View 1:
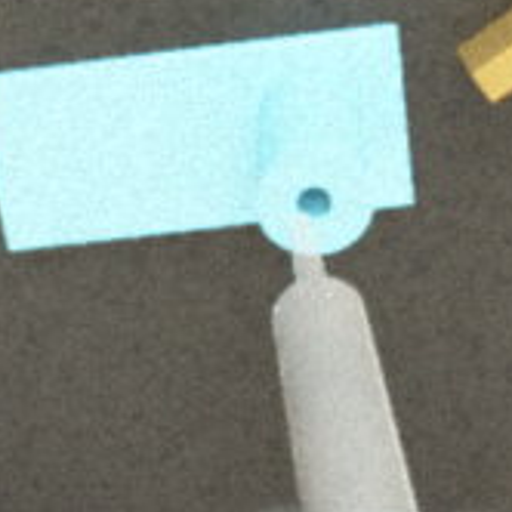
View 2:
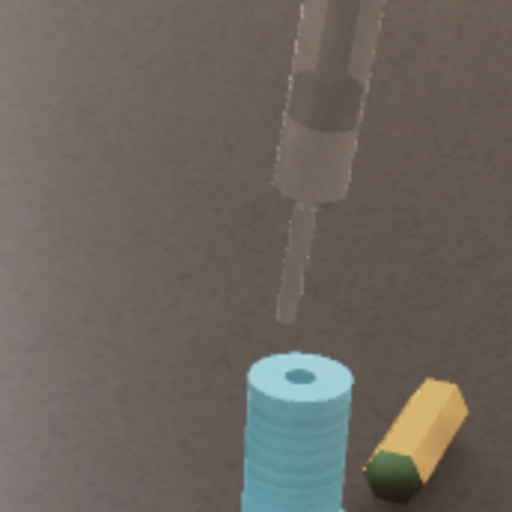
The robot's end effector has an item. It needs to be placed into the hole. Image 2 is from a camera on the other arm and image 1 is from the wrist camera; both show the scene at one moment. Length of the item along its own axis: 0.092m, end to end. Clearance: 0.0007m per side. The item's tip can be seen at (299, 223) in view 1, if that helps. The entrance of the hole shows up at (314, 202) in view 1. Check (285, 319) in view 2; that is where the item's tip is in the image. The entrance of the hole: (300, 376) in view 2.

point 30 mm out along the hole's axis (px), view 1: (321, 296)
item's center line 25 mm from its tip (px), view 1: (319, 318)
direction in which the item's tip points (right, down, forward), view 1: [-0.06, -0.47, 0.88]
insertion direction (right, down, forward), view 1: [0.02, -0.41, 0.91]
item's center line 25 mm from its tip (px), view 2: (310, 183)
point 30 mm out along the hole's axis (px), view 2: (311, 217)
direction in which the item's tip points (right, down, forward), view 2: [-0.15, 0.77, 0.62]
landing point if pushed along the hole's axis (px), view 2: (282, 375)
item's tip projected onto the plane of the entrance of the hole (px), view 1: (297, 191)
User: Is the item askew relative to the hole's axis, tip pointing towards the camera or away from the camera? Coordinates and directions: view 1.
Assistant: towards
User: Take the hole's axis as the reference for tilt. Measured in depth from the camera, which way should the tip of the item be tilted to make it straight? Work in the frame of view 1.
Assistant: Away from the camera
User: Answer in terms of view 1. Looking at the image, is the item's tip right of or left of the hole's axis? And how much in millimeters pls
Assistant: 2.6 mm left
